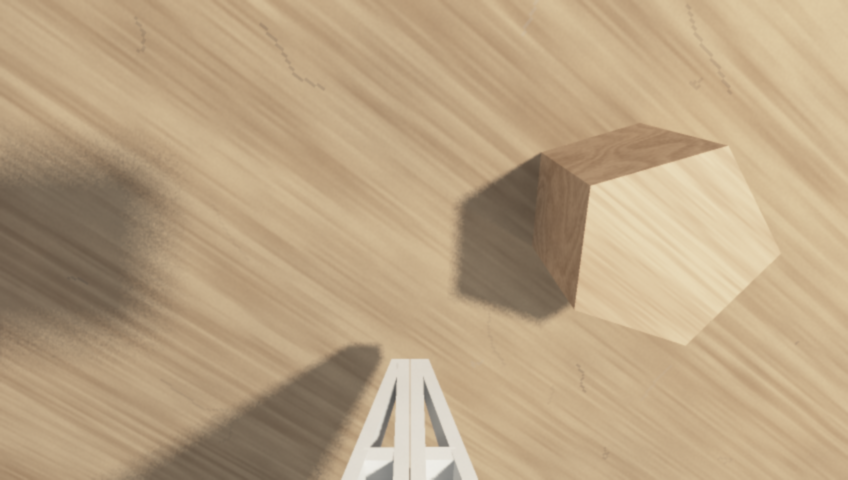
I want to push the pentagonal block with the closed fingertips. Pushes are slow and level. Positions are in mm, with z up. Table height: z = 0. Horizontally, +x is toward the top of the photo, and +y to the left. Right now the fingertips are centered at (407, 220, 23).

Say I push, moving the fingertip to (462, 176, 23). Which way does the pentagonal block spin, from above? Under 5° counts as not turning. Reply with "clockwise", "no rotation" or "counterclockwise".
clockwise

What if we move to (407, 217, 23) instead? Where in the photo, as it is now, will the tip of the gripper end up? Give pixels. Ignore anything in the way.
(423, 366)

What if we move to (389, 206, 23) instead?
(465, 424)
